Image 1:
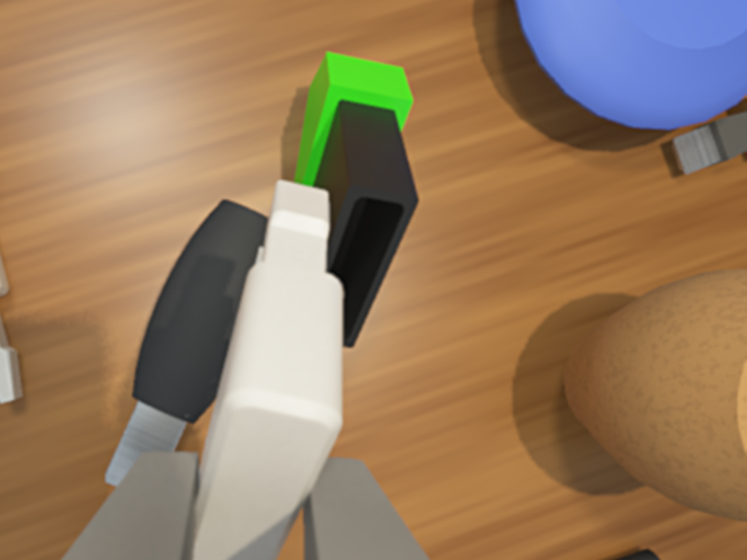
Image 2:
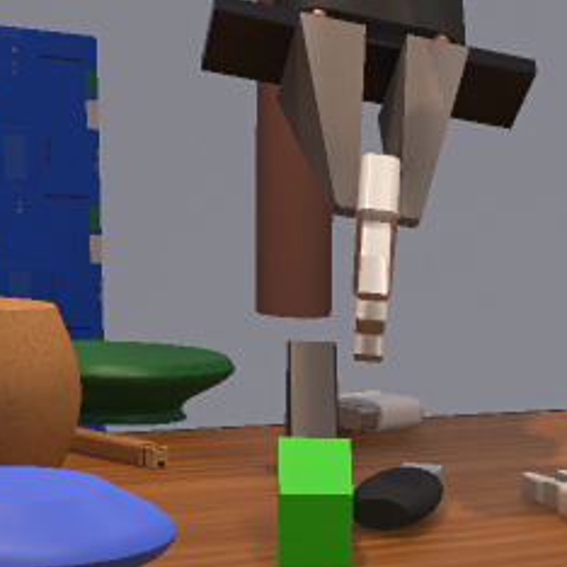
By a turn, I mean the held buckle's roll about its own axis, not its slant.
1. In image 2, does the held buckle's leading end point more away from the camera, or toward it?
toward

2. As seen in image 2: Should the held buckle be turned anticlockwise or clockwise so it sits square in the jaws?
clockwise
